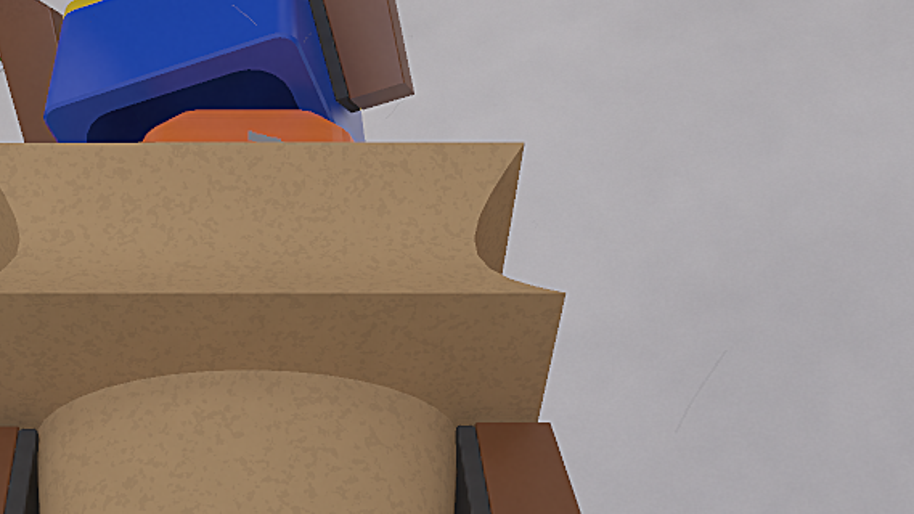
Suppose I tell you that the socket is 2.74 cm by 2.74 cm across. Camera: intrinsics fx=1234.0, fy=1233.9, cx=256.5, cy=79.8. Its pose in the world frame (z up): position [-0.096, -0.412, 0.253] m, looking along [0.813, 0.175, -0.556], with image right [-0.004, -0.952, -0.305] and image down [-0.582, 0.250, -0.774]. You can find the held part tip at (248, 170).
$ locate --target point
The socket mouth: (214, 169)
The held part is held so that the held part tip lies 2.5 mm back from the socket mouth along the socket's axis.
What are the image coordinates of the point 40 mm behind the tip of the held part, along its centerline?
(247, 430)
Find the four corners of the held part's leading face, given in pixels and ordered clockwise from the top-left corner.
(168, 110), (328, 110), (323, 227), (174, 227)
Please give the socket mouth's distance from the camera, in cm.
16.1 cm
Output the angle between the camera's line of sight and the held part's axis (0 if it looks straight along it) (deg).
41 degrees
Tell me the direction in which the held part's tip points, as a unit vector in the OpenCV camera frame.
[0.00, -0.60, 0.80]
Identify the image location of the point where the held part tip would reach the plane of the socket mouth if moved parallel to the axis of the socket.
(248, 158)
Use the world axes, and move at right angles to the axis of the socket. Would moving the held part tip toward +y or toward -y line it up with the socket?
+y
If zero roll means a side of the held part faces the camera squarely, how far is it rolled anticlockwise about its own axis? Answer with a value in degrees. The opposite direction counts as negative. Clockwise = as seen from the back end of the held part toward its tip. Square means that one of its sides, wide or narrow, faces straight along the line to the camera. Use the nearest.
0
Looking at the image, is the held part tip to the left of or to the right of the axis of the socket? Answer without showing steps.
right
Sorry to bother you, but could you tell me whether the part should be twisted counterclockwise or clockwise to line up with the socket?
Counterclockwise
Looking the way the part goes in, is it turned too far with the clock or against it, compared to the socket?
With it
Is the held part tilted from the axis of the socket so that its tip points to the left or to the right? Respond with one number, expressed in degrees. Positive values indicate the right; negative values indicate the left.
0
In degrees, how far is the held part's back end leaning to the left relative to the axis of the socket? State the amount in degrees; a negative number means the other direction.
0
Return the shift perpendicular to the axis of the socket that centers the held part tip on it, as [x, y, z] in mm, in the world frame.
[0.0, 4.8, -0.4]
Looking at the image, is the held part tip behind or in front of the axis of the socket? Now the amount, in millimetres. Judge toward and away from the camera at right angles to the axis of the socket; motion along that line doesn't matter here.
in front, 2.0 mm
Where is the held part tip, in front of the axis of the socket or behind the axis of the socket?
in front
